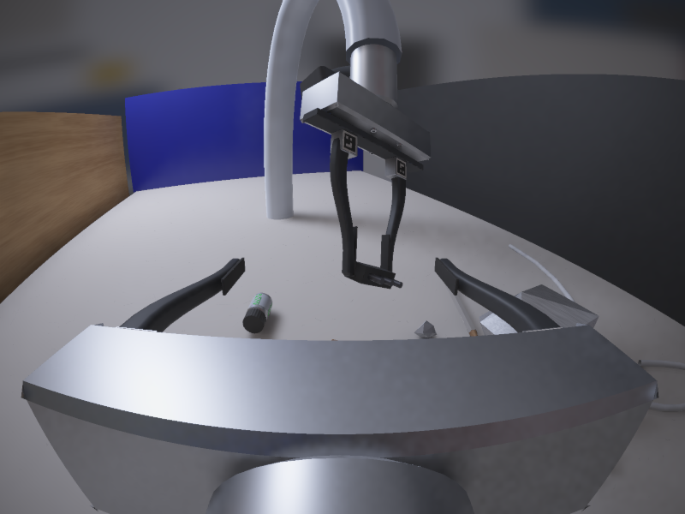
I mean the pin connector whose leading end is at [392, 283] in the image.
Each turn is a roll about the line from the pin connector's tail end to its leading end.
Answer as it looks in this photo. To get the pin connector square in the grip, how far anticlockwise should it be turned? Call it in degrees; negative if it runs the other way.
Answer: 5

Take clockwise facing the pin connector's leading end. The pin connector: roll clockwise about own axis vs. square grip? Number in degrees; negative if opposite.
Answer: 5
